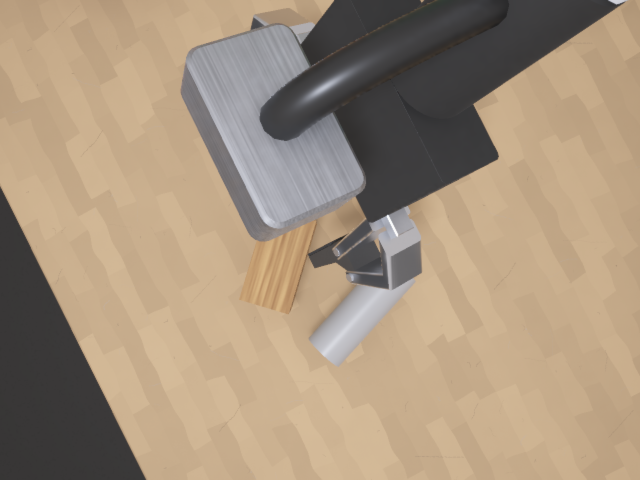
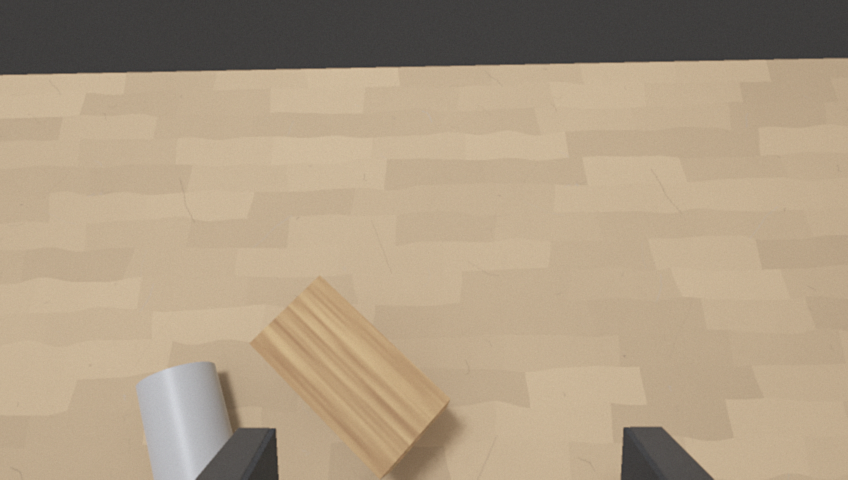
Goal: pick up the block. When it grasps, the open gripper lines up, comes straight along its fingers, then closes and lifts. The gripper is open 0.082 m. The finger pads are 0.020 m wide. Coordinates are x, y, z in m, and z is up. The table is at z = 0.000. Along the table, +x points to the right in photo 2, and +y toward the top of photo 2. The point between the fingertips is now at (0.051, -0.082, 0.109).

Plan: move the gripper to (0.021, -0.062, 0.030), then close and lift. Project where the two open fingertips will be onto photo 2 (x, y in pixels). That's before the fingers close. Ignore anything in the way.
(257, 403) and (469, 402)

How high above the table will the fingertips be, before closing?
0.030 m

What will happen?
It's held firmly, and lifts cleanly.
